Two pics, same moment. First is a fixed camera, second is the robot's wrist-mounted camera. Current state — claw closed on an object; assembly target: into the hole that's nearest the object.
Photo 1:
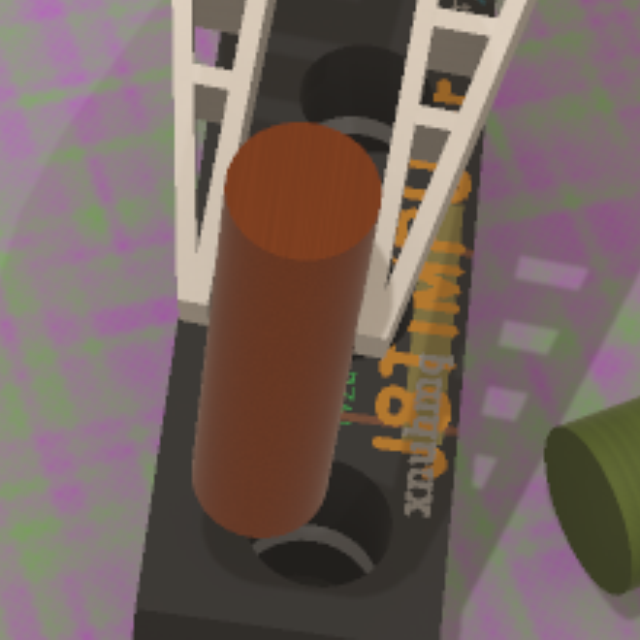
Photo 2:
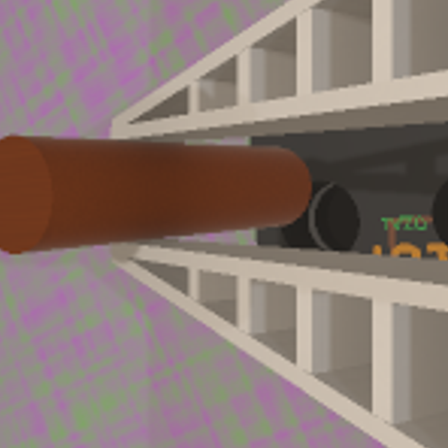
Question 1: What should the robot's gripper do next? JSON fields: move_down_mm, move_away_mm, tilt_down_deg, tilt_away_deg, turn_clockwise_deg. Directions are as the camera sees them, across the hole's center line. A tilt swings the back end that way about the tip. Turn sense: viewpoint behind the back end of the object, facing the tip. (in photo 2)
{"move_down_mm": 7.4, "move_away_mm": -3.1, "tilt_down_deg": 0, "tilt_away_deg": -6, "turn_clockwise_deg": 0}
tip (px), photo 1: x=259, y=474
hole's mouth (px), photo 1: x=318, y=521
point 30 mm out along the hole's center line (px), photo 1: x=342, y=379
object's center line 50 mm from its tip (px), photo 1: x=292, y=262
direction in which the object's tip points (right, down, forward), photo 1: [-0.04, 0.55, 0.84]
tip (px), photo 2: x=275, y=186
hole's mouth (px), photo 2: x=319, y=221
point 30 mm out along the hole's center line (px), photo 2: x=253, y=228
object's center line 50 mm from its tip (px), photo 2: x=92, y=192
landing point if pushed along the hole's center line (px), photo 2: x=302, y=186
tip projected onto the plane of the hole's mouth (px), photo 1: x=251, y=535
